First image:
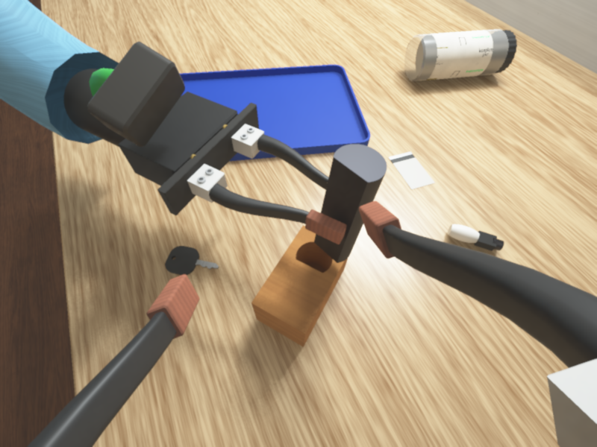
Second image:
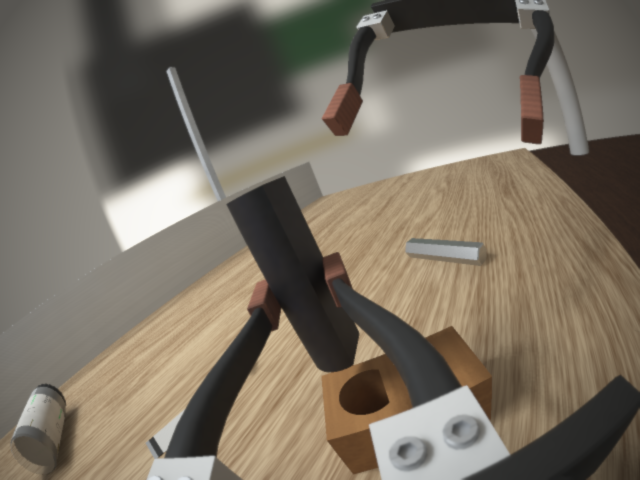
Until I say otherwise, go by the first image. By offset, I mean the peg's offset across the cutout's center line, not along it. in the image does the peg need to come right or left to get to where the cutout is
left

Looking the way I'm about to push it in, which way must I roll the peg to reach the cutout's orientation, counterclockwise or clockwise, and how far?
Counterclockwise, 17°.

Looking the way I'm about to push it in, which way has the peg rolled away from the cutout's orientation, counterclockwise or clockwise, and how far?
Clockwise, 17°.

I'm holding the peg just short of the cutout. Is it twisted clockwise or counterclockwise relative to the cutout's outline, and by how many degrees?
Clockwise, 17 degrees.

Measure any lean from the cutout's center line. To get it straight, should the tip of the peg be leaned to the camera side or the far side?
Lean it 2° to the far side.

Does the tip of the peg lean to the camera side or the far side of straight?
It leans to the camera side, by 2°.

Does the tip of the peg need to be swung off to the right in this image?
Yes.
